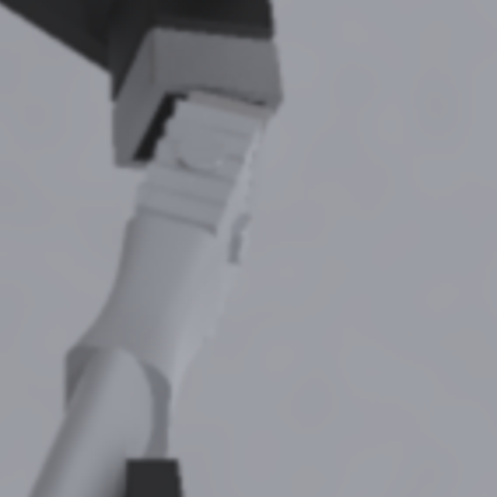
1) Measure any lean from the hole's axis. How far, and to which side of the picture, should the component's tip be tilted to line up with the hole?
20° to the left
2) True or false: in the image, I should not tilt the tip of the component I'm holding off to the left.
False
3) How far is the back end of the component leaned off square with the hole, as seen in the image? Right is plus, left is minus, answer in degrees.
-20°
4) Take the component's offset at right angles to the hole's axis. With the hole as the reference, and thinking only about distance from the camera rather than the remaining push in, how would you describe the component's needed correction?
Further from the camera
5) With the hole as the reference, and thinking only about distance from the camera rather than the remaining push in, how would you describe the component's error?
Closer to the camera than the target
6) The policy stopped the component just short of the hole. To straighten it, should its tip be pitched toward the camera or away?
Its tip should be pitched toward the camera.
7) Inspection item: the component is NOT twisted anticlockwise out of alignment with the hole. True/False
False
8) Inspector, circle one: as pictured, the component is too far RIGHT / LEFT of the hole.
Right
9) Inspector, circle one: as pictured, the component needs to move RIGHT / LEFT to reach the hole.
Left
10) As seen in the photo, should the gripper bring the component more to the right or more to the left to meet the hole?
It should bring it more to the left.
